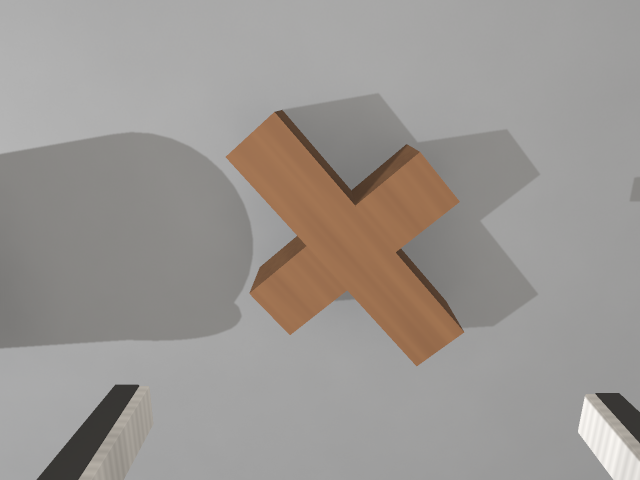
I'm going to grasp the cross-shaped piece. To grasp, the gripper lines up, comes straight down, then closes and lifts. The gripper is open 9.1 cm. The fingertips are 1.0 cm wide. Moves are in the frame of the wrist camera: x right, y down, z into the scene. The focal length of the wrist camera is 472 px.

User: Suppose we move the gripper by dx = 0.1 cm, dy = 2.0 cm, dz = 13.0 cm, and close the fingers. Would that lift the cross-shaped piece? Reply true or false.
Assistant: false

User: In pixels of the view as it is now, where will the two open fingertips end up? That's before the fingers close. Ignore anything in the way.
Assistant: [248, 352] and [435, 355]

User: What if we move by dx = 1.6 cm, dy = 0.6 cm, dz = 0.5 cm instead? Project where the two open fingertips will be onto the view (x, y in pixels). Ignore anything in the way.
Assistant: [229, 421] and [638, 428]

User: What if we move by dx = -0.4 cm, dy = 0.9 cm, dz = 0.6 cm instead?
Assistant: [144, 437] and [549, 444]
